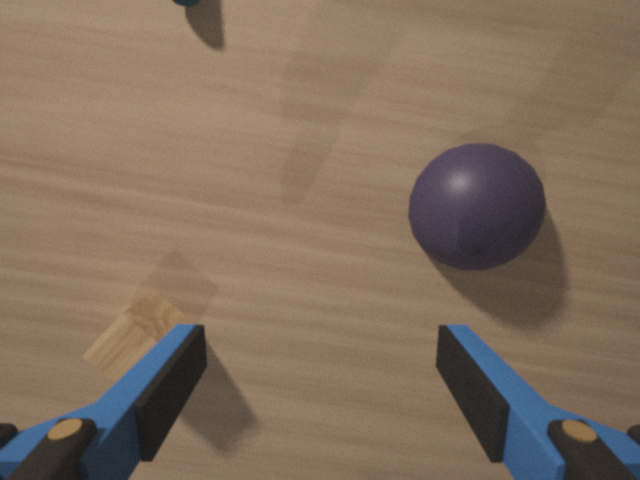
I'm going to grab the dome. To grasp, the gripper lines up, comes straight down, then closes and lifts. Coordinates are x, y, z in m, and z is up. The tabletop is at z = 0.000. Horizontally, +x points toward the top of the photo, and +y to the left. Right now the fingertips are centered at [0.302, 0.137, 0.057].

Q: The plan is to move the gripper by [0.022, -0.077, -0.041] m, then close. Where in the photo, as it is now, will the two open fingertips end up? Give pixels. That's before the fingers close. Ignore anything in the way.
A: [424, 246] and [596, 246]

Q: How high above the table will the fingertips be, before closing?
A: 0.016 m

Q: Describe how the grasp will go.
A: It slips out of the fingers as they lift.
